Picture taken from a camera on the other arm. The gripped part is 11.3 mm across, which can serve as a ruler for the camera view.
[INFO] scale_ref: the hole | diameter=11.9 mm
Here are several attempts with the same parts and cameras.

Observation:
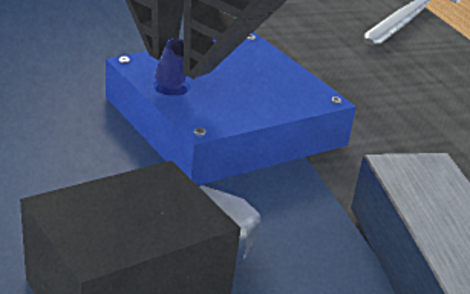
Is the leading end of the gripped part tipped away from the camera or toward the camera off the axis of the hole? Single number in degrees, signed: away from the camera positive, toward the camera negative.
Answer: 16

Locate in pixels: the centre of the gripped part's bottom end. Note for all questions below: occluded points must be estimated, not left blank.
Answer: (169, 77)

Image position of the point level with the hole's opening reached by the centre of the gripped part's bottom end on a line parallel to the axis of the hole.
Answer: (168, 87)

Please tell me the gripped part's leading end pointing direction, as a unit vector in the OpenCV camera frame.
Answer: [-0.24, 0.54, 0.81]

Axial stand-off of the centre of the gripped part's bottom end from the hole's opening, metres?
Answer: 0.0042 m

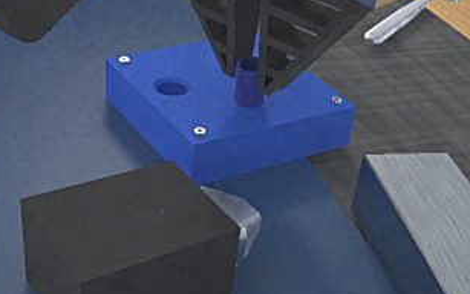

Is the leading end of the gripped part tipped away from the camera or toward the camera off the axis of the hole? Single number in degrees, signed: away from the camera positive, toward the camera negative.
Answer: 9

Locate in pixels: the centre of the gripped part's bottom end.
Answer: (249, 98)

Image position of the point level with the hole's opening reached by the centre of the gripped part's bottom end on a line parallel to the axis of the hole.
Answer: (249, 103)

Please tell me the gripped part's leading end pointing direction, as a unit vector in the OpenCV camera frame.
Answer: [0.09, 0.67, 0.74]

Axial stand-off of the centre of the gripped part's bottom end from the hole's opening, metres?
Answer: 0.0022 m

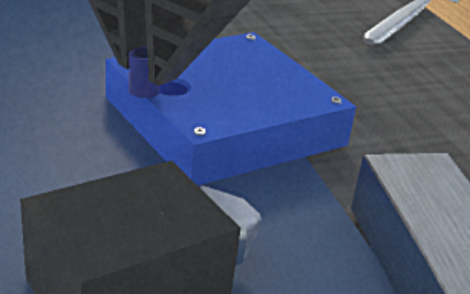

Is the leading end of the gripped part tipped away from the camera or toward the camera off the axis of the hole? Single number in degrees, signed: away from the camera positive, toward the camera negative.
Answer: 0

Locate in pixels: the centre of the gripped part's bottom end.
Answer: (144, 90)

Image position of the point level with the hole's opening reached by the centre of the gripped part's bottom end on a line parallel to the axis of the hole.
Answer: (143, 97)

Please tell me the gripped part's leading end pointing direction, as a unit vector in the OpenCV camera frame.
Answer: [-0.01, 0.77, 0.64]

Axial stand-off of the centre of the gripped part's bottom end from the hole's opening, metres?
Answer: 0.0026 m

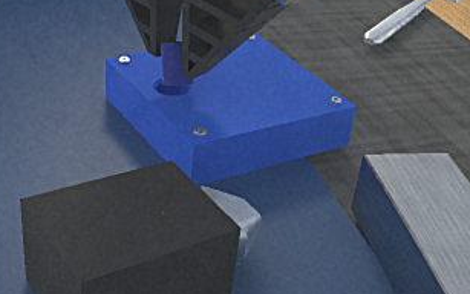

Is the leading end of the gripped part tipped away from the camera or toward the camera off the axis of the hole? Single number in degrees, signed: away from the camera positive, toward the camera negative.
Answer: -20

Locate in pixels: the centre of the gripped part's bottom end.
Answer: (178, 83)

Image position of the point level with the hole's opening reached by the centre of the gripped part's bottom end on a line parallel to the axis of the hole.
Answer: (177, 91)

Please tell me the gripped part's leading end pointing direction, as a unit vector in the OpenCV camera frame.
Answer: [0.07, 0.94, 0.33]

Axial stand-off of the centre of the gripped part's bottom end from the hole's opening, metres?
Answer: 0.0036 m

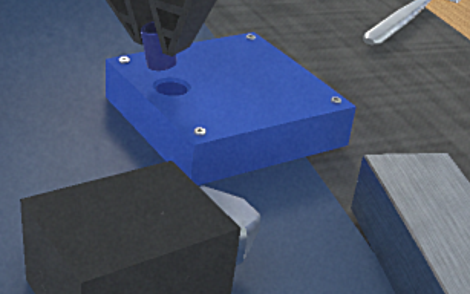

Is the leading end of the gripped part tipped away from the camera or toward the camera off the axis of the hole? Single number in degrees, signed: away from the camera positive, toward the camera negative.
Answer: 2

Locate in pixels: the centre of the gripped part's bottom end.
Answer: (161, 63)

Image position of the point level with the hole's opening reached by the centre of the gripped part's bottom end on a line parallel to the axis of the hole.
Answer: (160, 83)

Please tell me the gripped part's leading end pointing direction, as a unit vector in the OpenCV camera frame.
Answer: [0.18, 0.75, 0.64]

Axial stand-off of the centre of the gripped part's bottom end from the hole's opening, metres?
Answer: 0.0083 m

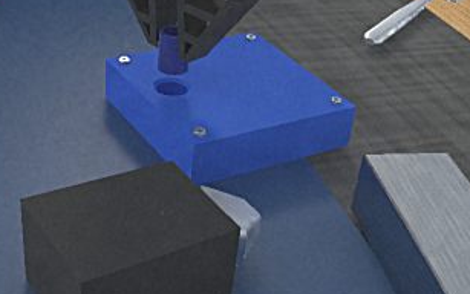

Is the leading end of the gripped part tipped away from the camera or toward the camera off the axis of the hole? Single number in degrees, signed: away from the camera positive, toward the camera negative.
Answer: 0

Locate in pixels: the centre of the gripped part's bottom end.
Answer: (172, 68)

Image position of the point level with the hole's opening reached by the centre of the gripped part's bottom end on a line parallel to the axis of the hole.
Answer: (171, 86)

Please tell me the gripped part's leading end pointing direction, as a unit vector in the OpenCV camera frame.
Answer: [-0.01, 0.77, 0.64]

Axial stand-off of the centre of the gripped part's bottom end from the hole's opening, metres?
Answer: 0.0076 m

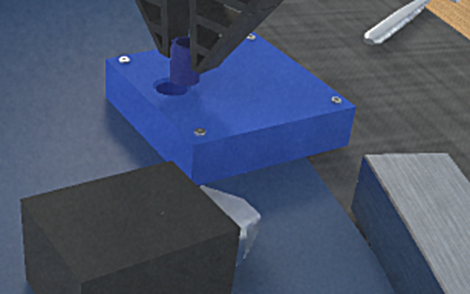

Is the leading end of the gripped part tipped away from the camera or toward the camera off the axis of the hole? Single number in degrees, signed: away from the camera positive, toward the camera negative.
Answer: 0

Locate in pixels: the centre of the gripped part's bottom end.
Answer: (184, 79)

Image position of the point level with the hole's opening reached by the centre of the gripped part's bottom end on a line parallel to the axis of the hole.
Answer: (183, 87)

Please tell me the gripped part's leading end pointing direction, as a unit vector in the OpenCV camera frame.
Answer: [-0.01, 0.77, 0.64]

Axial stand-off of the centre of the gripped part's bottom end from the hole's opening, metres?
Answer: 0.0035 m
